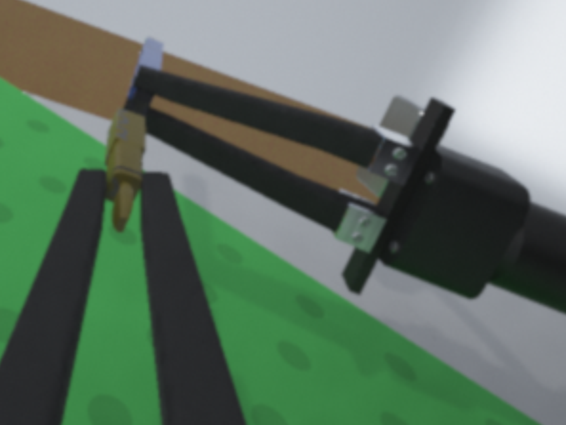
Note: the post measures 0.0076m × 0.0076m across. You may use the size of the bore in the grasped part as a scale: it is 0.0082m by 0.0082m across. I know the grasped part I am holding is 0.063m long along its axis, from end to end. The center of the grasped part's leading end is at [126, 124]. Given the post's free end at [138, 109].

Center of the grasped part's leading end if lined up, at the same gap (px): [135, 123]
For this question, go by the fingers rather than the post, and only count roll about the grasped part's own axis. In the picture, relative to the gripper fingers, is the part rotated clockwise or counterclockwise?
It's rotated clockwise.
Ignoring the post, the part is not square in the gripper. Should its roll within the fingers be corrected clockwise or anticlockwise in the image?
Anticlockwise
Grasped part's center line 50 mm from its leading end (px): [122, 197]
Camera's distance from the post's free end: 24.0 cm
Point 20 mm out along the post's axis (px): [135, 124]
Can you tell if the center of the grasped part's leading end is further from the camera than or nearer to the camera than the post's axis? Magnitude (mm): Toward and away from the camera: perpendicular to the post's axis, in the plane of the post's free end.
Further, 1.5 mm
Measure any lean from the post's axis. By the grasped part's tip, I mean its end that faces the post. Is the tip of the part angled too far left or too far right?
Too far left
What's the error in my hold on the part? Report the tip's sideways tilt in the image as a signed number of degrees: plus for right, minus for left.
-5°
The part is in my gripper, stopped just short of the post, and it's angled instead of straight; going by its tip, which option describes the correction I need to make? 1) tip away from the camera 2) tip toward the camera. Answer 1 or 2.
1
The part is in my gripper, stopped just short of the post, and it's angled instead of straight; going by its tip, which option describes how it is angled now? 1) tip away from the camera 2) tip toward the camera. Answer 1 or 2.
2
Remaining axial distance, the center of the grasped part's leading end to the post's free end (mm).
Unclear from this far: probably 12 to 37 mm. A closer look would settle it.
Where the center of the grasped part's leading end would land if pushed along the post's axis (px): [130, 110]
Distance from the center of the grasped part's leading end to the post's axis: 3.7 mm
